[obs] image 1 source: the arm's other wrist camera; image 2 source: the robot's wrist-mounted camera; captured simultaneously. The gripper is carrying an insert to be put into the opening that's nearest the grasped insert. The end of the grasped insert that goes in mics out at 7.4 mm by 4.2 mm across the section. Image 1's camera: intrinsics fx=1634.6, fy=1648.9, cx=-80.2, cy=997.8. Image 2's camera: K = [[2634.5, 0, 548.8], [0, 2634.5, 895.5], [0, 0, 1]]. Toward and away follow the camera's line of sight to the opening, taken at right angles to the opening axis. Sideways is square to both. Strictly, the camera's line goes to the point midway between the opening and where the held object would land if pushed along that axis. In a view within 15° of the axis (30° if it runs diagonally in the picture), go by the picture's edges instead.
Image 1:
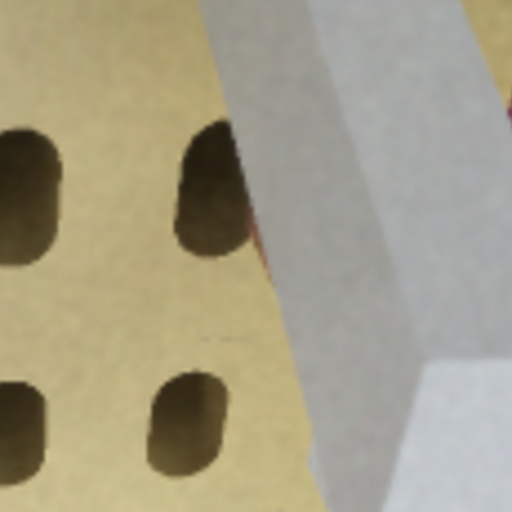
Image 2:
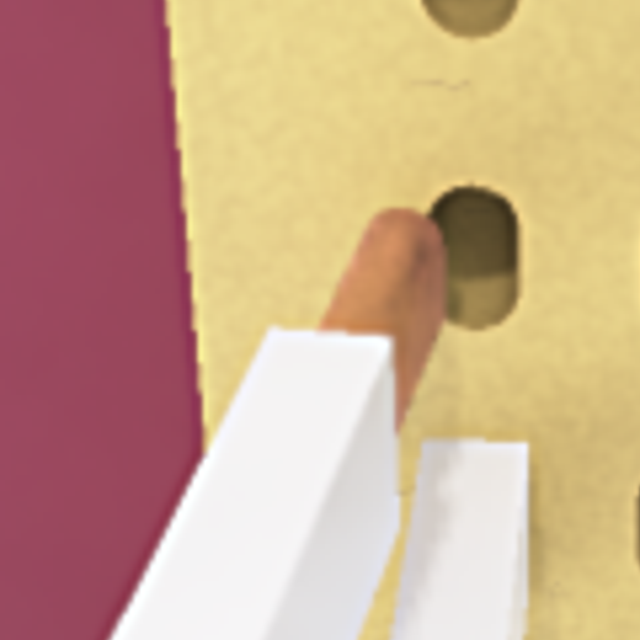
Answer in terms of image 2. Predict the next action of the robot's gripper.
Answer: Tilt the insert's tail end 6° to the right, pivoting on its tip. Shift the insert 3.2 mm to the right and 1.2 mm toward the viewer. Then push it straight in.
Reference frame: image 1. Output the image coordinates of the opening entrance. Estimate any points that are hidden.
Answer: (221, 190)
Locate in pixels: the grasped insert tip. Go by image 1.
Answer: (287, 179)
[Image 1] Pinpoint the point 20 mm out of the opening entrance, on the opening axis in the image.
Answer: (285, 443)
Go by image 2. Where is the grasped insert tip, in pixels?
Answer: (406, 272)
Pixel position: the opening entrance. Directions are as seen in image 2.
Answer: (473, 259)
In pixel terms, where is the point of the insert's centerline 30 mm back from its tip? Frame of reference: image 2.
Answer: (262, 598)
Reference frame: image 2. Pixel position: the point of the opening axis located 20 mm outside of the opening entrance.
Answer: (442, 464)
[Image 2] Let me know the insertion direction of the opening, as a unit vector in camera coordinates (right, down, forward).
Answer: [0.05, -0.64, 0.76]
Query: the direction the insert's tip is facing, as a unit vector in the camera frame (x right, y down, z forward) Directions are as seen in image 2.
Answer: [0.16, -0.63, 0.76]
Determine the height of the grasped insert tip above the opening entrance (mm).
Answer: 0.4 mm
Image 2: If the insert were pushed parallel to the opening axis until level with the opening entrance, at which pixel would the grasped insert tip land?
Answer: (406, 269)
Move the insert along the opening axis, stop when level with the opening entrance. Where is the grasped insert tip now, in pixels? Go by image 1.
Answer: (286, 175)
